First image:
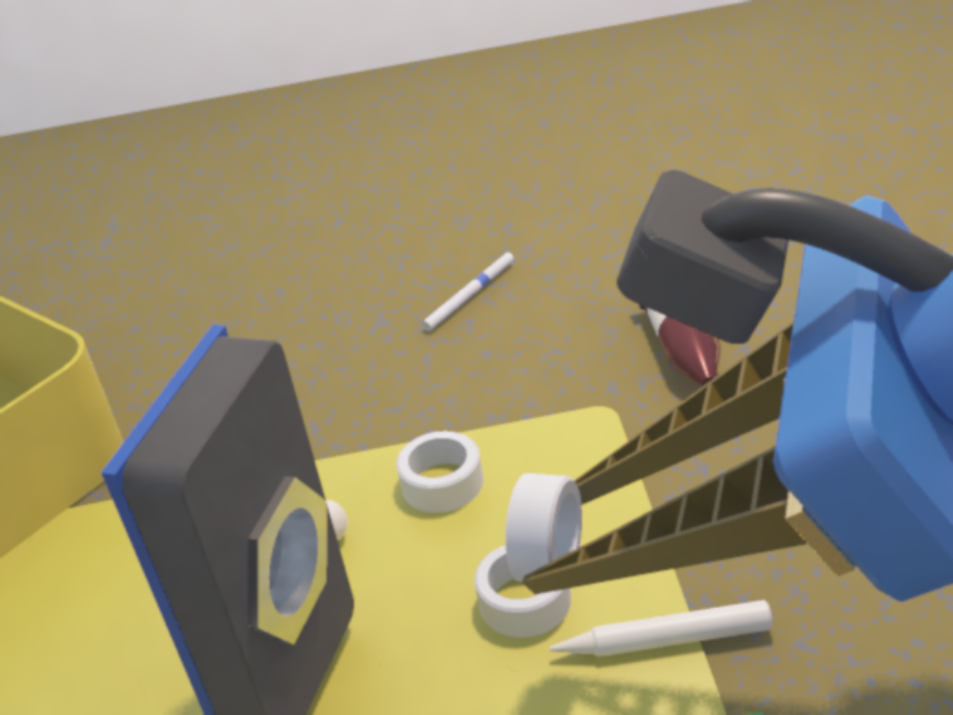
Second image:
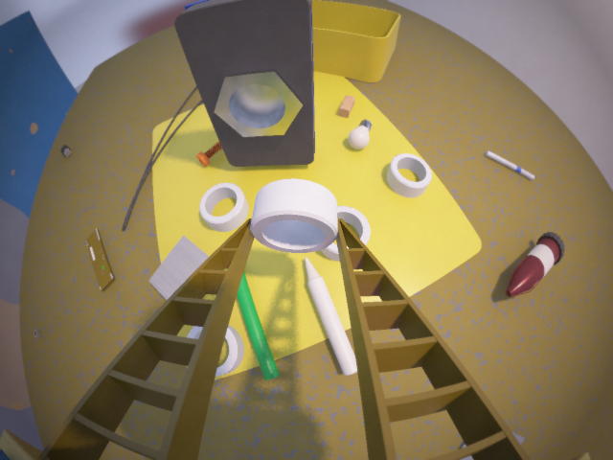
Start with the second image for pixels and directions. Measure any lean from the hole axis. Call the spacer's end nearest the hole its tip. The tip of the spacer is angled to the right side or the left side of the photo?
It is angled to the right side.
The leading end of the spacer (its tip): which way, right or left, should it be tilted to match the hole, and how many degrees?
Left, 2°
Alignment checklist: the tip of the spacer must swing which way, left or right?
left
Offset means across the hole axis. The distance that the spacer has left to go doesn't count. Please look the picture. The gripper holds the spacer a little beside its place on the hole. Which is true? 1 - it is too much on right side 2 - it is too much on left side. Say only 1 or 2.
1
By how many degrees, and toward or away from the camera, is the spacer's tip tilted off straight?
3 degrees, away from the camera.
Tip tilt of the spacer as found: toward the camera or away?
As found, the tip is tilted 3° away from the camera.
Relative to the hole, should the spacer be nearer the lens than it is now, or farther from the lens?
Farther
